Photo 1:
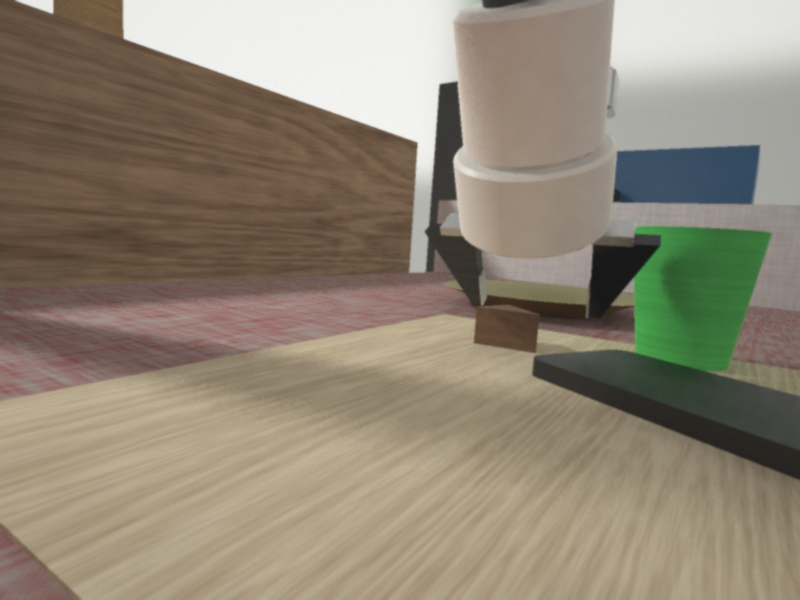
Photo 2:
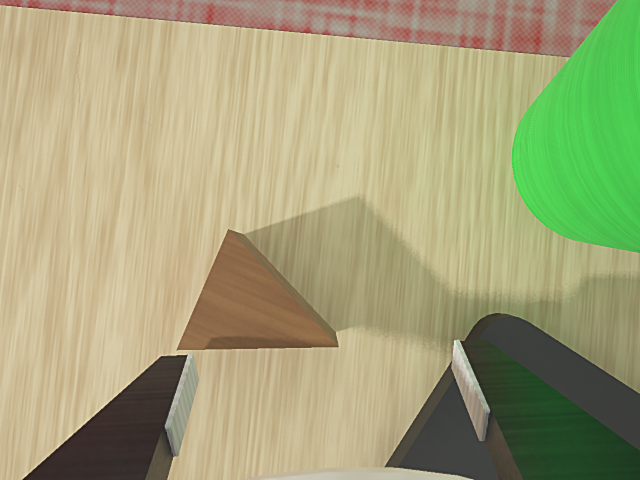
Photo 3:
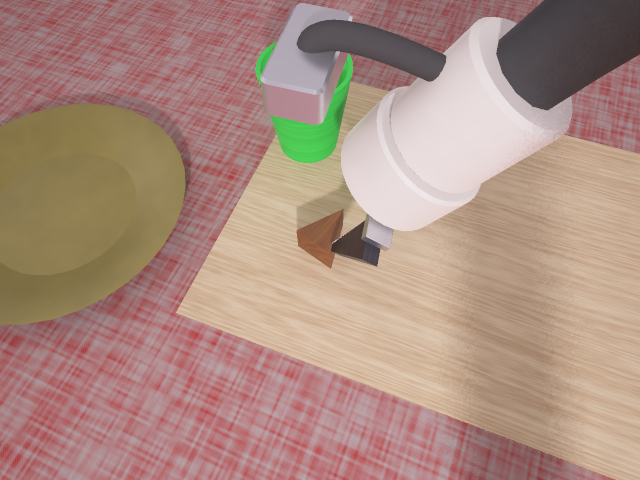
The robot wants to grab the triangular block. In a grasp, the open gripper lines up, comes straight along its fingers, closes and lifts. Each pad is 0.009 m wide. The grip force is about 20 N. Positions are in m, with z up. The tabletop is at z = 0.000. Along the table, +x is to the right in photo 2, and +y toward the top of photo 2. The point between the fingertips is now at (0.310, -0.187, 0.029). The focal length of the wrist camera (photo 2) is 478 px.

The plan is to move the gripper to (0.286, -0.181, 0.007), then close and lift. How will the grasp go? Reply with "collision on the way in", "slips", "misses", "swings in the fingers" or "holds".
holds
